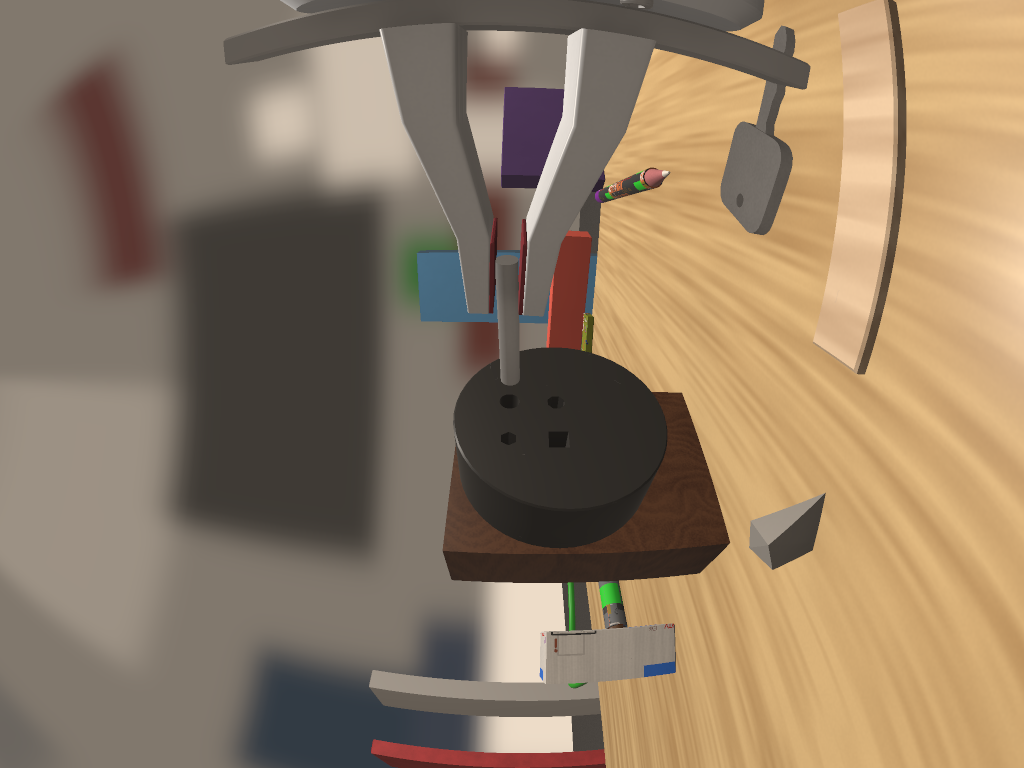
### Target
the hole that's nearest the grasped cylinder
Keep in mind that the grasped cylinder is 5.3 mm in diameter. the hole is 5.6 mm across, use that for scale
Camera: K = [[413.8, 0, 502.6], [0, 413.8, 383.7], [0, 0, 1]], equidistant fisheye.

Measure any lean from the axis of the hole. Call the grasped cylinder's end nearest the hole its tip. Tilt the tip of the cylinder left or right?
Left

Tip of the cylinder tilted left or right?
Right

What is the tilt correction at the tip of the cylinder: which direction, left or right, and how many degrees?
Left, 2°

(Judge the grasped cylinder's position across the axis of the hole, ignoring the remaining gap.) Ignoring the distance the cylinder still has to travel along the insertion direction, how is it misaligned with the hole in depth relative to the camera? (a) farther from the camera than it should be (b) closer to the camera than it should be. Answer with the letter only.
a
